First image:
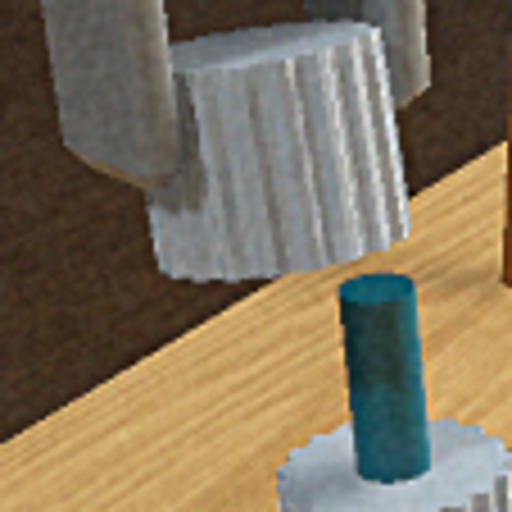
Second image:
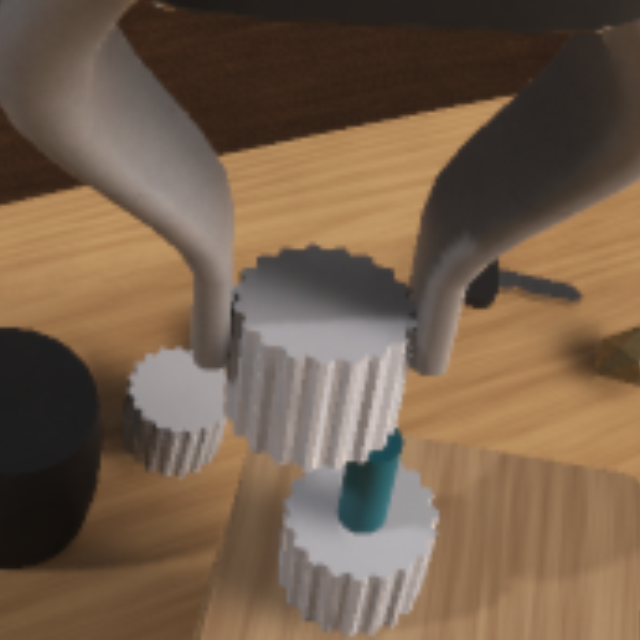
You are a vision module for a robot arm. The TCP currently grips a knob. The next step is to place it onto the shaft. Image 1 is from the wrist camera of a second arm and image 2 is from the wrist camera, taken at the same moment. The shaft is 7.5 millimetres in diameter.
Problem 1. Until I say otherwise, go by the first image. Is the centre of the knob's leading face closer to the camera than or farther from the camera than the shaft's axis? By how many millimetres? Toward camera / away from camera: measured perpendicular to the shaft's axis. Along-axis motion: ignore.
6 mm closer
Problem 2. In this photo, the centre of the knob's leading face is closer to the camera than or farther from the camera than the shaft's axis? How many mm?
6 mm closer
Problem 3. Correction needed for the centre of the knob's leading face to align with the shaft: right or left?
right
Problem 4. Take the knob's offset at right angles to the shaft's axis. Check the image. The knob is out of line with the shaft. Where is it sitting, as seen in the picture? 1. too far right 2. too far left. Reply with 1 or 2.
2
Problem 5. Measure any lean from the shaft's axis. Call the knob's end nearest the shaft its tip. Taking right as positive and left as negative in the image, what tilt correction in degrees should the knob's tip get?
-4°
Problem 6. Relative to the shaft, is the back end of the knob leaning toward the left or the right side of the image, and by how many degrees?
Toward the left side, 4 degrees
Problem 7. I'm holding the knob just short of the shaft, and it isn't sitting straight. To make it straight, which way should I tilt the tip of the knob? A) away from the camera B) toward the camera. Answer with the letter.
A
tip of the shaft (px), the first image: [376, 287]
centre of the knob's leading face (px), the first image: [285, 246]
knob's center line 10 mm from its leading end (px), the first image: [266, 138]
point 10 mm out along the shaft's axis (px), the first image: [366, 188]
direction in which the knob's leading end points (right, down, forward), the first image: [0.12, 0.93, 0.35]
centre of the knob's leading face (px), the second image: [310, 407]
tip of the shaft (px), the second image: [376, 440]
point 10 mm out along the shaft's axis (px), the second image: [384, 397]
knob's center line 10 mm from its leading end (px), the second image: [318, 351]
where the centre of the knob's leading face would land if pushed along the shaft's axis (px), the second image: [306, 437]
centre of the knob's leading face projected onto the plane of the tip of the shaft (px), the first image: [294, 318]
